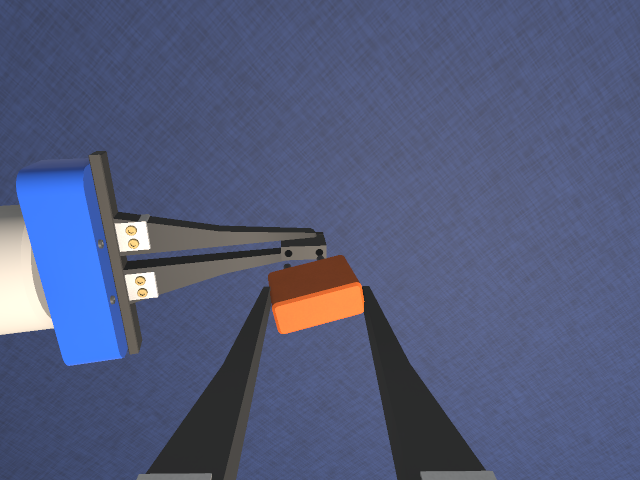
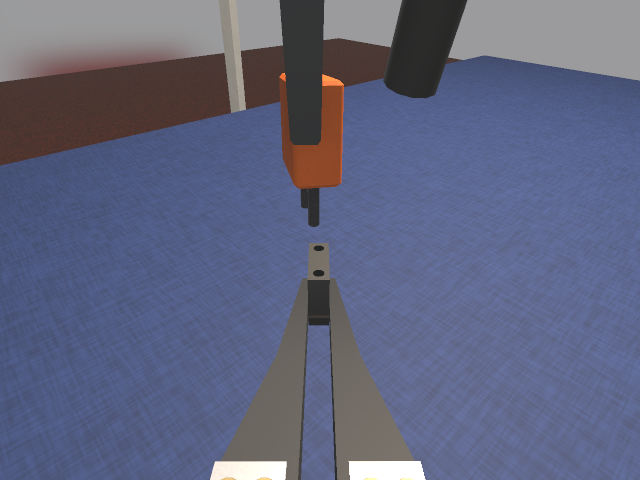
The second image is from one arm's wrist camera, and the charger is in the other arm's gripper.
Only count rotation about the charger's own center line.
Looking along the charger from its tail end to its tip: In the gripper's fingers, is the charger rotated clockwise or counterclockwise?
counterclockwise

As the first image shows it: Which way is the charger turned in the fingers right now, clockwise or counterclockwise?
counterclockwise

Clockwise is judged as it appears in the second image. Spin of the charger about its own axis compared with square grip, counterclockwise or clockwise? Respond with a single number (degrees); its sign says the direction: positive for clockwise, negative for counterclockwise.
-10.8
